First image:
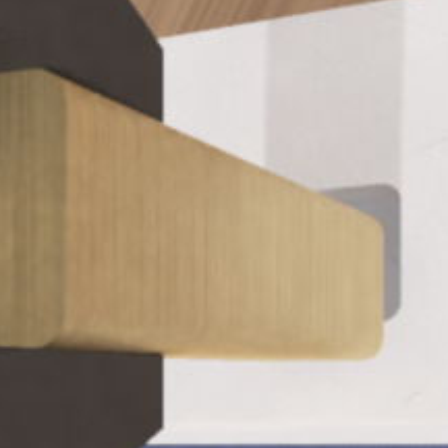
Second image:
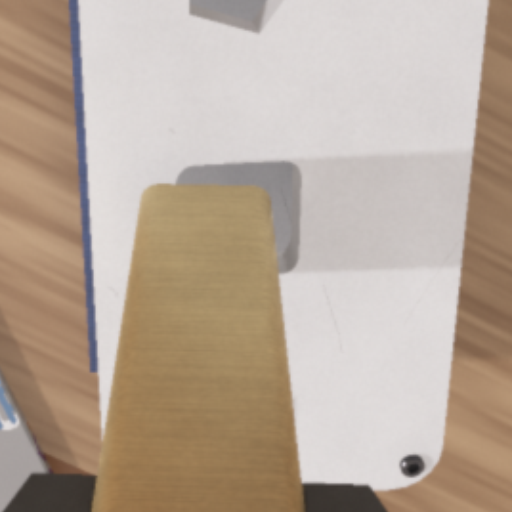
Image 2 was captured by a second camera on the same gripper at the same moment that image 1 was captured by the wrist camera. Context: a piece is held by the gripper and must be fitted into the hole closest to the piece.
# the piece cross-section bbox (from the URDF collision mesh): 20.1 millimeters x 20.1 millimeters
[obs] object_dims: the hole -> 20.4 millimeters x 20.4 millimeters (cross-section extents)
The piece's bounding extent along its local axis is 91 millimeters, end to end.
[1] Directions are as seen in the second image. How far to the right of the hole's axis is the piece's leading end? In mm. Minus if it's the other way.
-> -6.3
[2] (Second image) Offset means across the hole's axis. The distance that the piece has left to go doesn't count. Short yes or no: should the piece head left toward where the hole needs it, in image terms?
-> No
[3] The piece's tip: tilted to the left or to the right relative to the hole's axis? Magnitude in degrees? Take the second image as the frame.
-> 6° right
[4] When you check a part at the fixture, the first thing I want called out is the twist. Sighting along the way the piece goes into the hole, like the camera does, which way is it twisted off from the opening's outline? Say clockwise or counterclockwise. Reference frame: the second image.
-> clockwise
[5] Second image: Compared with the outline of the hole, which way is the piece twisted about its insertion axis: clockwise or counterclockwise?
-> It's twisted clockwise.
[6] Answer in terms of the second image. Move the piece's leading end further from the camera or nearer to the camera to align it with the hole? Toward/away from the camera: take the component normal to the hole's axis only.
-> Further
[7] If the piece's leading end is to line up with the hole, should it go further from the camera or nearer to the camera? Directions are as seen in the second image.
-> Further
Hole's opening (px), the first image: [331, 255]
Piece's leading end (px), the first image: [311, 289]
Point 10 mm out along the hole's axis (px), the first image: [311, 241]
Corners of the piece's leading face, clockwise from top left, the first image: [242, 221], [383, 213], [383, 360], [242, 361]
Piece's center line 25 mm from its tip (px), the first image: [250, 276]
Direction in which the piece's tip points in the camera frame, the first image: [0.48, 0.00, 0.88]
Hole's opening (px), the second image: [238, 221]
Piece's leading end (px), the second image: [204, 244]
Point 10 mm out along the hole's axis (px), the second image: [247, 247]
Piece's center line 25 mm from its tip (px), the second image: [202, 322]
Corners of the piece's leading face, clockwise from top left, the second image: [140, 183], [272, 185], [266, 302], [140, 299]
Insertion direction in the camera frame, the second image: [-0.05, -0.43, 0.90]
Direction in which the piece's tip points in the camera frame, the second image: [0.06, -0.43, 0.90]
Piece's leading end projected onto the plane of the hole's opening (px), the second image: [198, 221]
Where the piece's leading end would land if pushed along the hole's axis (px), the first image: [328, 300]
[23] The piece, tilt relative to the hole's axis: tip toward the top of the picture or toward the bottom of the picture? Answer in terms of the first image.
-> Up
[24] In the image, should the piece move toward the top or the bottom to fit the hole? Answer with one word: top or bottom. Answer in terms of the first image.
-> top
